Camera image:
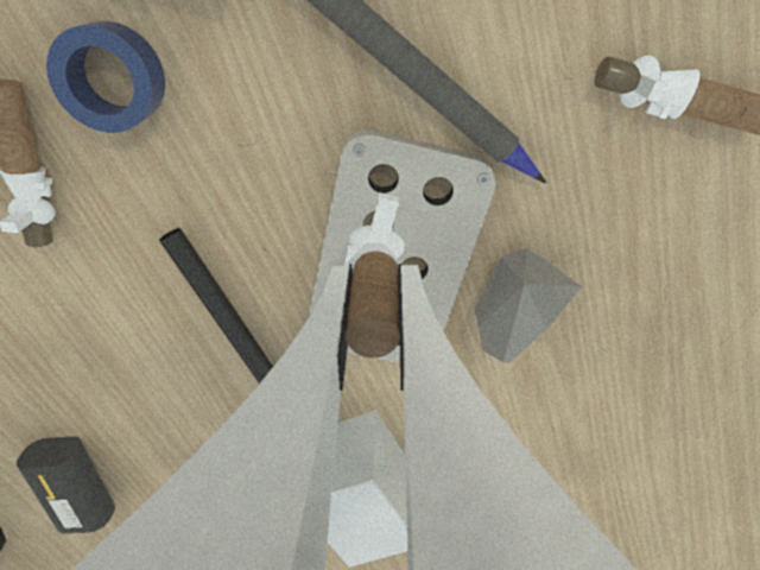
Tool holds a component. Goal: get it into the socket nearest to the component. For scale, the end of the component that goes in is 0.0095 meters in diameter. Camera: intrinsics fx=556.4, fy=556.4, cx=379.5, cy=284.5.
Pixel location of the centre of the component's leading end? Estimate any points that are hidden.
(378, 224)
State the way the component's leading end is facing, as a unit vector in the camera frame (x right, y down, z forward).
[0.02, -0.52, 0.86]
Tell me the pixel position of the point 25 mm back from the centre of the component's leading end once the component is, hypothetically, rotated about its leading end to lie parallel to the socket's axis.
(376, 264)
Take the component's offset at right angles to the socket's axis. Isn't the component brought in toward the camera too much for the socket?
No
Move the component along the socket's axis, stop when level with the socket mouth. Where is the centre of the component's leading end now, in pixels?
(379, 189)
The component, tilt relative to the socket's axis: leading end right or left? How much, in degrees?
0.0°
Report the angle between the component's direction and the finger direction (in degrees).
0.0
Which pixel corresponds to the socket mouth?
(383, 178)
